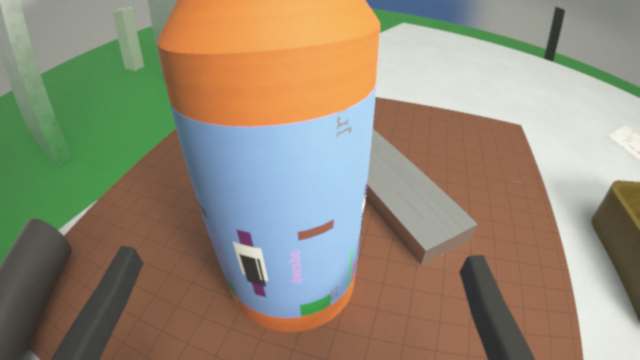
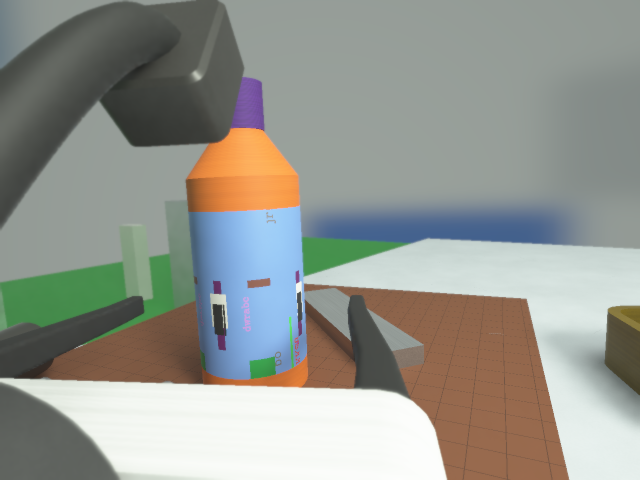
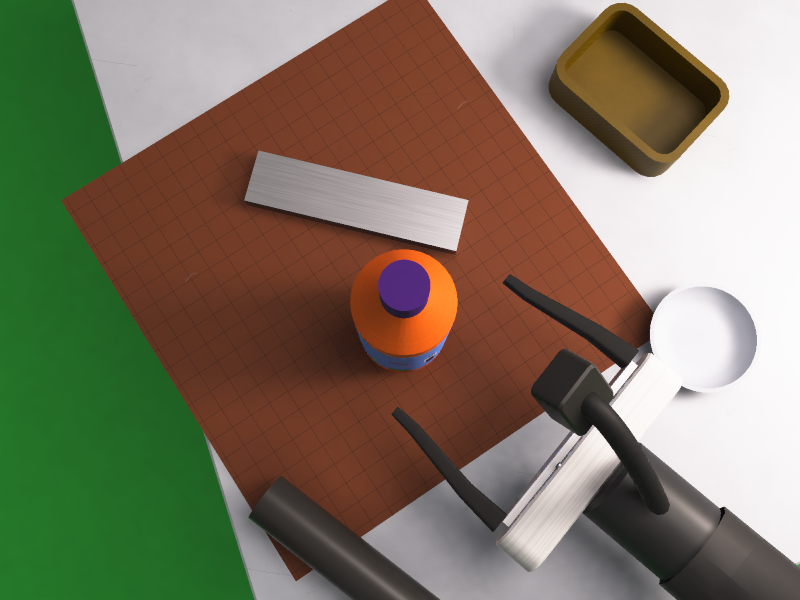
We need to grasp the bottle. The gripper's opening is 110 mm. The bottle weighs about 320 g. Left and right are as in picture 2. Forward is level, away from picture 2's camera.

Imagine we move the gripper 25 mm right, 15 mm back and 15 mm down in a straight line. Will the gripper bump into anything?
No.
